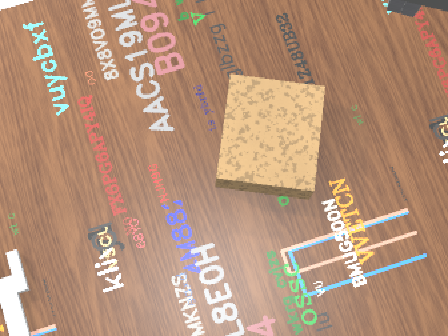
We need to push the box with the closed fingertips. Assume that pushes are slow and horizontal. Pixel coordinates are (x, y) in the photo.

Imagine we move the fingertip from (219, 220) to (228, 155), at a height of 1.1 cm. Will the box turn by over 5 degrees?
Yes.
